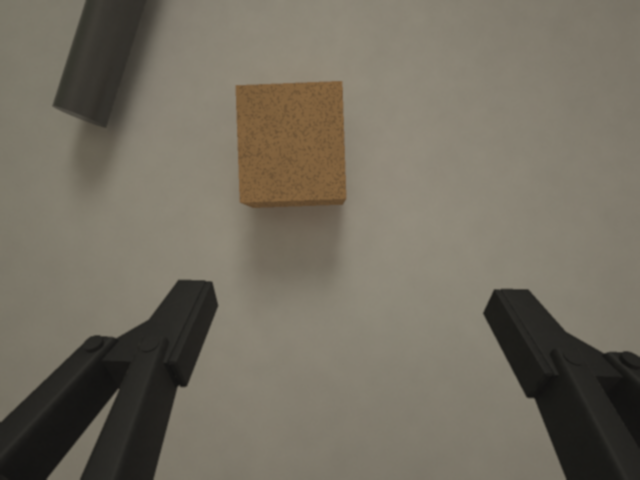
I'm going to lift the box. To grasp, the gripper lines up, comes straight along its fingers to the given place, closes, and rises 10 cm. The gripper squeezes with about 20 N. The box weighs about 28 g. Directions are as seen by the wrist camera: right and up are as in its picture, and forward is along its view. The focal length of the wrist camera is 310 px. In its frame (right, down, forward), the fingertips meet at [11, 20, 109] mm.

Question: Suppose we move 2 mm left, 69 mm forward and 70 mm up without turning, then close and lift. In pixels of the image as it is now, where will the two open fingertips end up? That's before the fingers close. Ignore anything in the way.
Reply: [252, 151] and [418, 155]

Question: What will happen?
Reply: A finger hits the box on the way in.
